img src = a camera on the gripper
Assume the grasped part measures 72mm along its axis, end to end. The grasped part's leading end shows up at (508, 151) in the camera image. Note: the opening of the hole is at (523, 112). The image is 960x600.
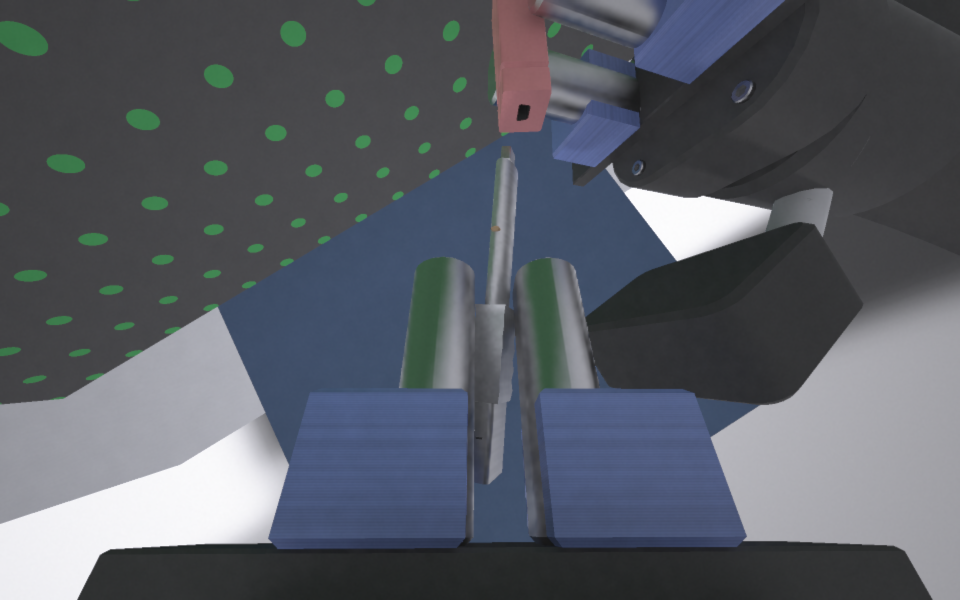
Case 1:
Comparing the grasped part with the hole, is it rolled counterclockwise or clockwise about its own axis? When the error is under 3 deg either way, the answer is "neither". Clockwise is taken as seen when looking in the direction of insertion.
Counterclockwise

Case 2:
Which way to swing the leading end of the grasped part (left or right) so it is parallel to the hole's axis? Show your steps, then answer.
Leading end at (508, 151)
50 mm back along its center line: (493, 362)
If it were straight, that would be at (523, 362)
The difference has a component of 30.1 px left
At about 4.69 px/mm, that's 30.1 / 4.69 = 6.4 mm
Its back end leans asin(6.4 / 50) = 7° that way, so its leading end points right
Answer: Left

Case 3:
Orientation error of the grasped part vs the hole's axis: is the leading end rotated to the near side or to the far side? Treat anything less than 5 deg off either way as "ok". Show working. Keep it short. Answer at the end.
If it were straight, the grasped part would be seen about 56° from end-on
It's seen about 55° from end-on
Its back end leans 56 - 55 = 1° to the near side, so its leading end points to the far side
Answer: ok
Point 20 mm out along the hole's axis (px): (529, 189)
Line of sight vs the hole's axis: 51 deg
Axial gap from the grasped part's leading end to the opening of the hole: 9.4 mm
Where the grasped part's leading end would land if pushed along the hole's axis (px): (506, 117)
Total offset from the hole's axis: 4.3 mm
